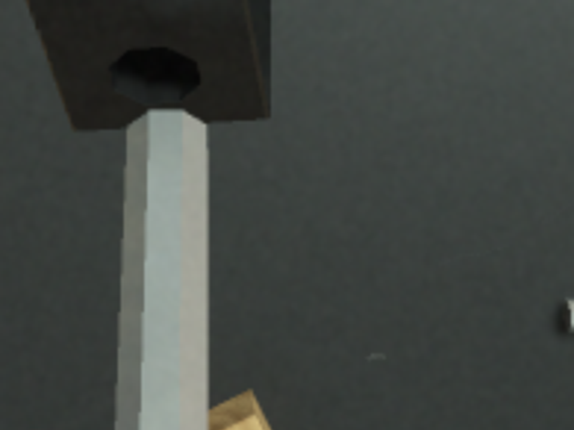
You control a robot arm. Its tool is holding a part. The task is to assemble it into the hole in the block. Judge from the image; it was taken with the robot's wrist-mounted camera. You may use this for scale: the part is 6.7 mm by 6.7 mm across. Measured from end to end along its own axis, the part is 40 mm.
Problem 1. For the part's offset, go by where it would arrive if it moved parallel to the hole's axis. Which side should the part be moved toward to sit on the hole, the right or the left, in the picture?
left
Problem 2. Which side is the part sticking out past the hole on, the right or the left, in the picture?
right
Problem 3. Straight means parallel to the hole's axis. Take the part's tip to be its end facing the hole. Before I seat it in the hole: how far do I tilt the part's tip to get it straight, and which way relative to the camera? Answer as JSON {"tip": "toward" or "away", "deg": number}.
{"tip": "toward", "deg": 3}
